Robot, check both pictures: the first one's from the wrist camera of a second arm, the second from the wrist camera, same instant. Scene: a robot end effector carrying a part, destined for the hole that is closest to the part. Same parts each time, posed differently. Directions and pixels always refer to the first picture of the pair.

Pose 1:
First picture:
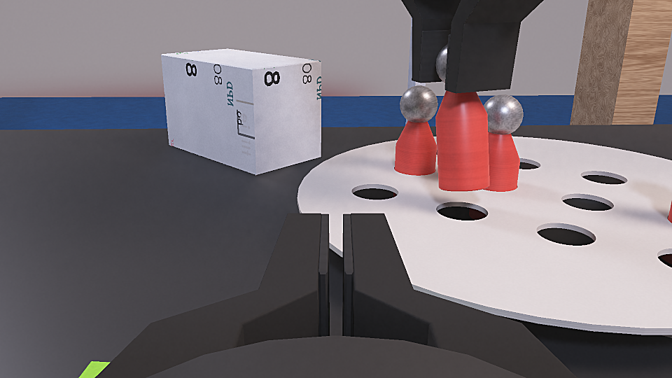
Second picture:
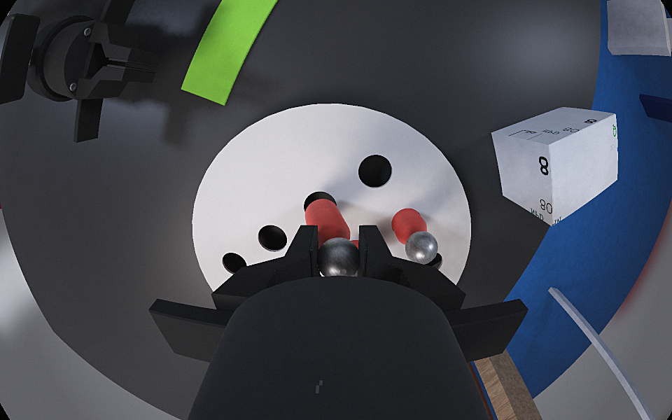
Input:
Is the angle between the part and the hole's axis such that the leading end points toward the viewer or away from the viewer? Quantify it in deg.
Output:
Toward, 9°

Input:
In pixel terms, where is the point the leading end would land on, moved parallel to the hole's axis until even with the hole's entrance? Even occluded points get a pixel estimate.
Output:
(462, 209)

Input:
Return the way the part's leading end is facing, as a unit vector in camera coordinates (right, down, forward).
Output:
[0.07, 0.99, 0.16]

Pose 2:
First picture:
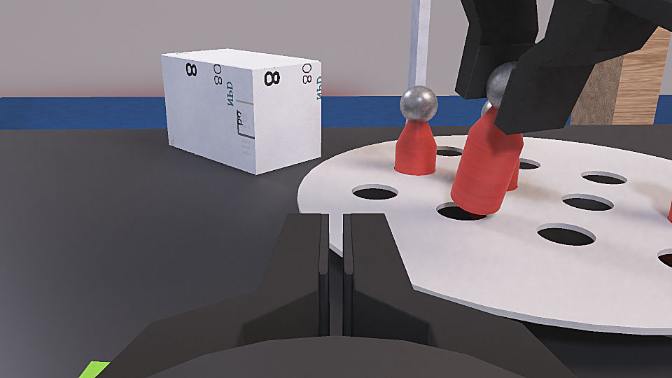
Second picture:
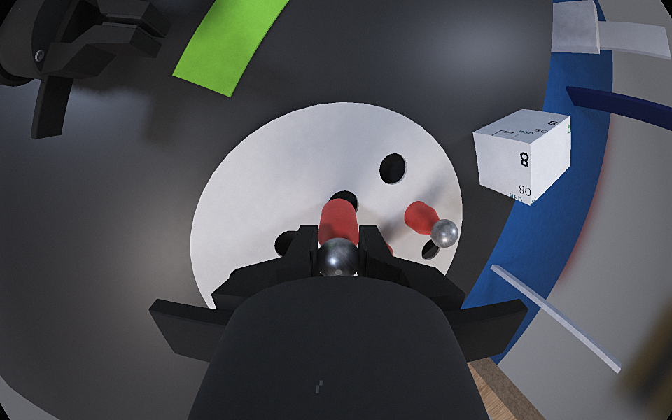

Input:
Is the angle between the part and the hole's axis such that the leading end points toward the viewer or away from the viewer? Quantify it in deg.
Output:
Away, 14°

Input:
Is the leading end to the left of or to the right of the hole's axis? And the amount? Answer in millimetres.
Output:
Right, 5 mm

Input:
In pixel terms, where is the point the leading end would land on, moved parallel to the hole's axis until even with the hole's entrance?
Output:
(473, 214)

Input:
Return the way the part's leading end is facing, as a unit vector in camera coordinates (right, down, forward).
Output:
[-0.13, 0.80, 0.58]

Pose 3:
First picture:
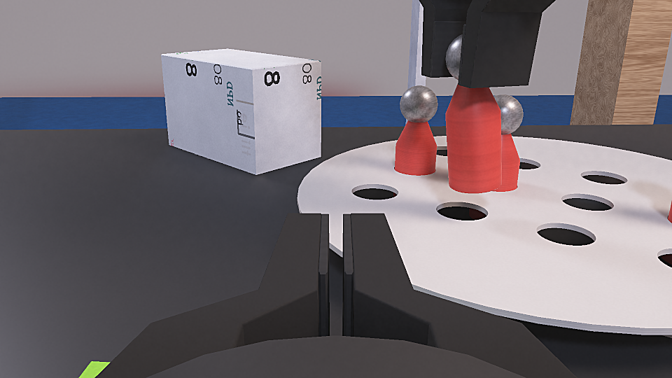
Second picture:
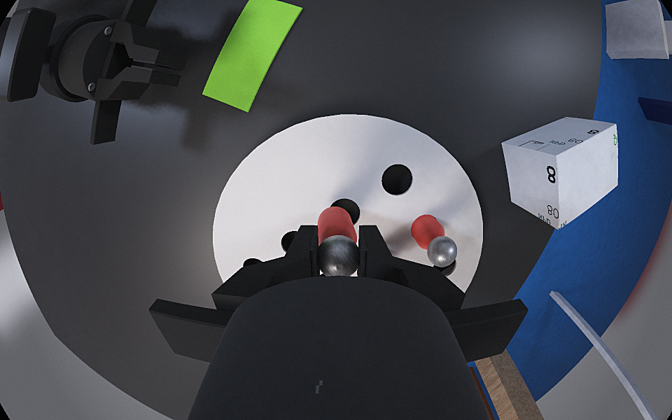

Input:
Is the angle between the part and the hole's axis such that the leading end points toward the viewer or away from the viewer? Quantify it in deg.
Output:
Away, 2°

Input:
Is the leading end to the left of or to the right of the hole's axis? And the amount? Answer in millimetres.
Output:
Right, 4 mm

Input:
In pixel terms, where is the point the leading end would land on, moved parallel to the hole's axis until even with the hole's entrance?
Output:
(472, 215)

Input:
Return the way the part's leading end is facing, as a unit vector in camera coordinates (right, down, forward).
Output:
[0.11, 0.94, 0.33]

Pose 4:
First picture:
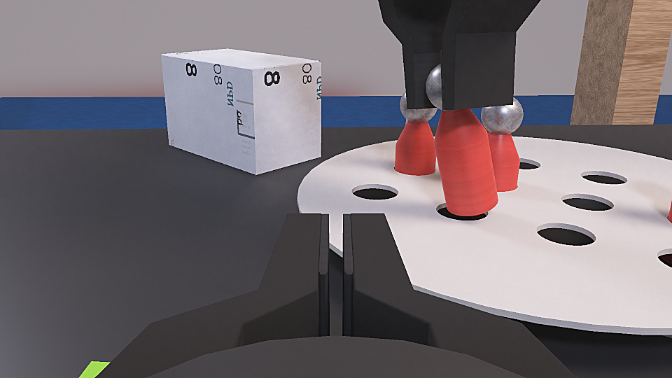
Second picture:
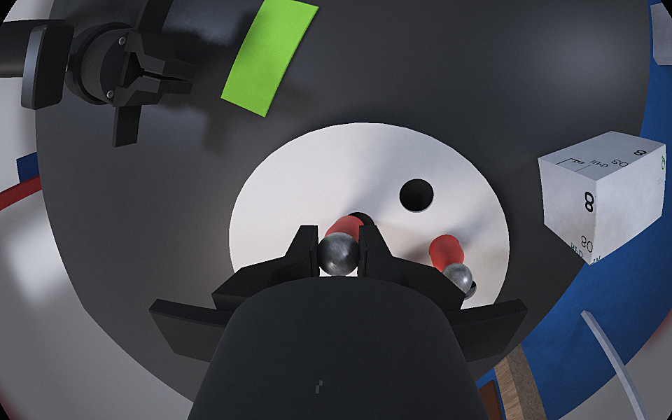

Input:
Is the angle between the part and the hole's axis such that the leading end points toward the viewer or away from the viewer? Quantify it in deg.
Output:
Away, 7°

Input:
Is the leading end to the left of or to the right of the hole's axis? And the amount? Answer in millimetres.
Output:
Right, 4 mm

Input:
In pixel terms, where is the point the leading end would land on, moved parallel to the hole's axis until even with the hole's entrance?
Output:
(471, 214)

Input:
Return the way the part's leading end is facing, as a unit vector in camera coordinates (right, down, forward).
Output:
[0.25, 0.89, 0.38]

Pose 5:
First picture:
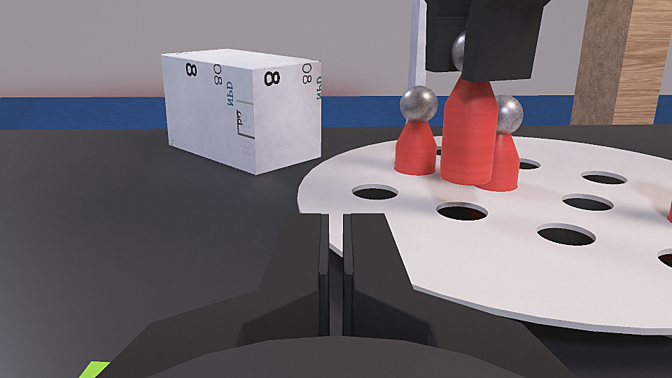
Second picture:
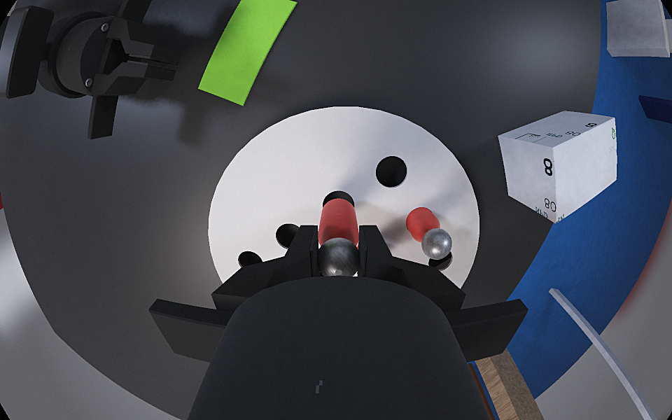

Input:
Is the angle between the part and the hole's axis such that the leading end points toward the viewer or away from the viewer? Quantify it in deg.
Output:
0°

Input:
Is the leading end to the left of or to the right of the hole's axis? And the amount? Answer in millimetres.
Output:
0 mm

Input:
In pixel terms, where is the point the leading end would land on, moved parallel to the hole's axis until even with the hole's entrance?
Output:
(461, 210)

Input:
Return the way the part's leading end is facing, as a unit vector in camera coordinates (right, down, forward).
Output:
[-0.01, 0.94, 0.33]
